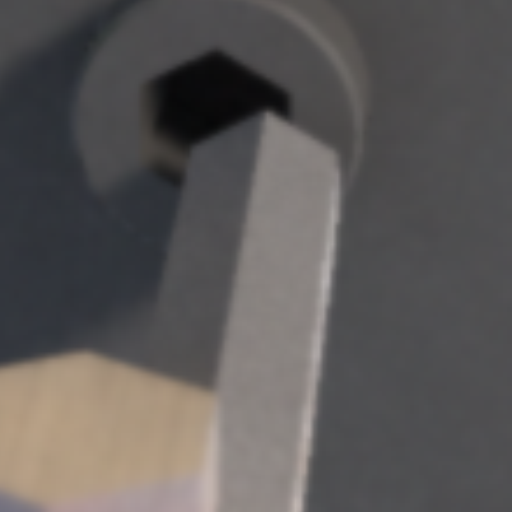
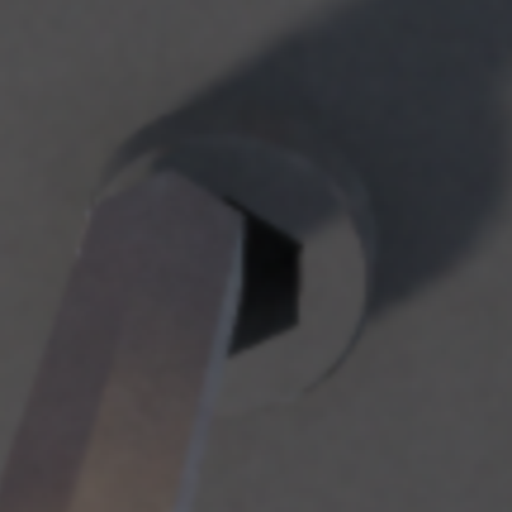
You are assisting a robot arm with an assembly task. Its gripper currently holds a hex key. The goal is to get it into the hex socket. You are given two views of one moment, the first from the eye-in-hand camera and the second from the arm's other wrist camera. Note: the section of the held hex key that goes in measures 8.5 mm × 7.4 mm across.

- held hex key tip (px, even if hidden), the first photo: (265, 185)
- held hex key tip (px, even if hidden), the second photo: (168, 246)
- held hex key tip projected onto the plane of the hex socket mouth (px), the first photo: (268, 174)
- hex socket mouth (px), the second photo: (223, 280)
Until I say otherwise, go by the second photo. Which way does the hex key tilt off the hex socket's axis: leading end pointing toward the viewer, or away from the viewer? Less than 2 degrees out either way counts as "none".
none
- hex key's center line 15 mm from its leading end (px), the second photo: (132, 374)
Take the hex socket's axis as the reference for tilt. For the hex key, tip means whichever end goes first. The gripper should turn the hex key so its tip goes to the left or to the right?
So the tip goes to the left.
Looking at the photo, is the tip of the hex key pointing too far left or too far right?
It's pointing too far right.
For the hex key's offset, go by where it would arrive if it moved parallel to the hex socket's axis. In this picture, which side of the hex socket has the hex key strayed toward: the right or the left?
It has strayed toward the left.
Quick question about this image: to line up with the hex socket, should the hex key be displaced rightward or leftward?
It should be displaced rightward.
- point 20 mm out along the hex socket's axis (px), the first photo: (164, 298)
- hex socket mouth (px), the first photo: (215, 129)
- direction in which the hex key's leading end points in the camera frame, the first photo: [0.03, -0.50, 0.86]
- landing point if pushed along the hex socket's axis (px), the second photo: (171, 234)
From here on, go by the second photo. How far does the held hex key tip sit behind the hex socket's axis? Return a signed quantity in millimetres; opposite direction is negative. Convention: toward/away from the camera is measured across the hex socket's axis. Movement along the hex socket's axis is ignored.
-2
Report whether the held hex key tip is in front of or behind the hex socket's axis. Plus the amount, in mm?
2 mm in front
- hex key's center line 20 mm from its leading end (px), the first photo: (234, 360)
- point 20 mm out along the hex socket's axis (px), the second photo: (195, 458)
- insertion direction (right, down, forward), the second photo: [0.07, -0.50, 0.86]
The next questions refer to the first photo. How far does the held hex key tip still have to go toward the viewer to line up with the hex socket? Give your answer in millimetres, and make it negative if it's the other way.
2
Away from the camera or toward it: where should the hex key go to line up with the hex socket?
Toward it
